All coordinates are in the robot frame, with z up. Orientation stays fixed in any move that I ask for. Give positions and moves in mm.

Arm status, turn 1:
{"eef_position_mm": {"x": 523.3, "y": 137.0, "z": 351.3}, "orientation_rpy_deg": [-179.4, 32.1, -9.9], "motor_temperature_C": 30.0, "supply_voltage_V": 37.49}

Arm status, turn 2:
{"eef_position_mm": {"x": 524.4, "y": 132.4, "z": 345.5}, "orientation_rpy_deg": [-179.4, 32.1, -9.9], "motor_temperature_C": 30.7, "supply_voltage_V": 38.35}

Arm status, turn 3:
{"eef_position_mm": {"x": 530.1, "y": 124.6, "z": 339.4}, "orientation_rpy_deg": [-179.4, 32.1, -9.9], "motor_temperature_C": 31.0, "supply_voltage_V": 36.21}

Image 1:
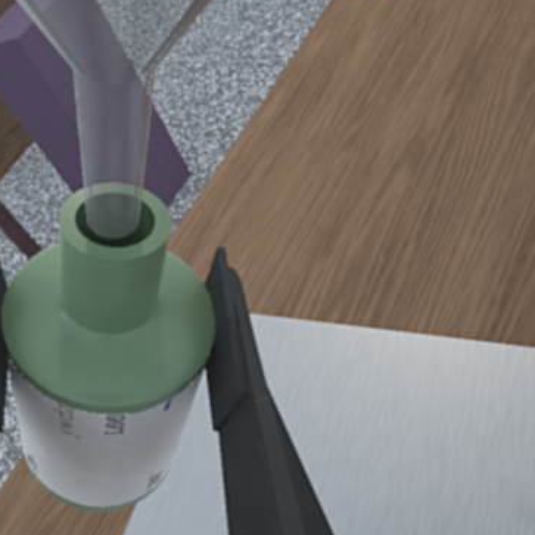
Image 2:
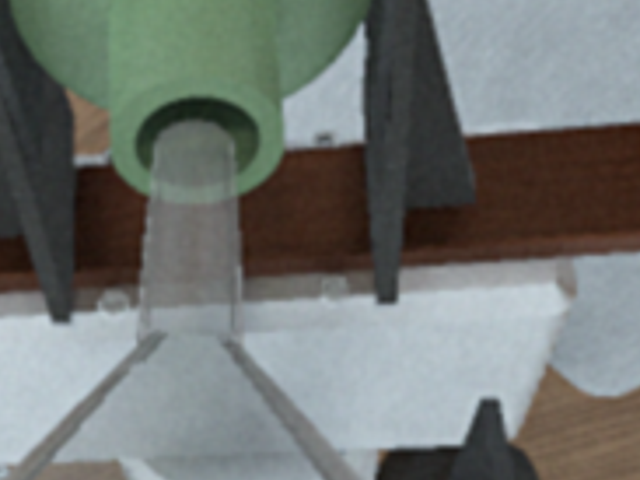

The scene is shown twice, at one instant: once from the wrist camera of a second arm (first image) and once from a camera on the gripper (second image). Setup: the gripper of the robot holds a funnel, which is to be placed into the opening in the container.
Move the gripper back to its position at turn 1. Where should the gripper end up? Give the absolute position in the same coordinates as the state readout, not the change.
{"x": 523.3, "y": 137.0, "z": 351.3}

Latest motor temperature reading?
31.0 C
